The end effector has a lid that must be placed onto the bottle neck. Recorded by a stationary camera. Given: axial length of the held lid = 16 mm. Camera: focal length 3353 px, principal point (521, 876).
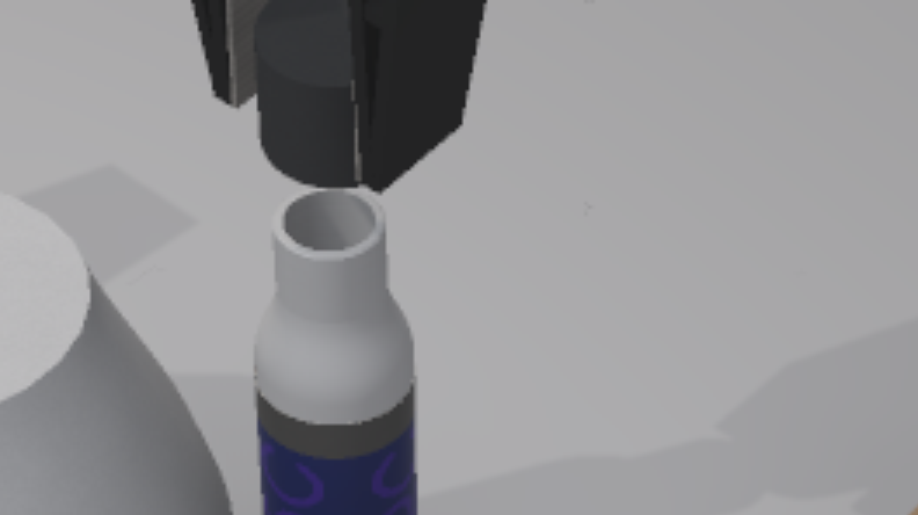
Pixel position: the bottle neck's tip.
(329, 220)

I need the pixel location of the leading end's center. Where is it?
(337, 136)

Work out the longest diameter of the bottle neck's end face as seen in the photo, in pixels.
114 px

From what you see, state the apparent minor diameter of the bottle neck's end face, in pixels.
74 px

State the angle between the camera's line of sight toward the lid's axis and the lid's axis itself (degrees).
47 degrees

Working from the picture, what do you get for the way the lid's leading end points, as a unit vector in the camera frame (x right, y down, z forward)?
[-0.02, 0.57, 0.82]

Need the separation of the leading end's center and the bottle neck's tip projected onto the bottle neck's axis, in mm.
11.2 mm

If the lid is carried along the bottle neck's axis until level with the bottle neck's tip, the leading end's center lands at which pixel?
(339, 212)

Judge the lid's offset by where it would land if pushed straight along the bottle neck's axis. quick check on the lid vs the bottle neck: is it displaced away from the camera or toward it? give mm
away from the camera, 1.4 mm

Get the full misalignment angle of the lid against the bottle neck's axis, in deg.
5 degrees
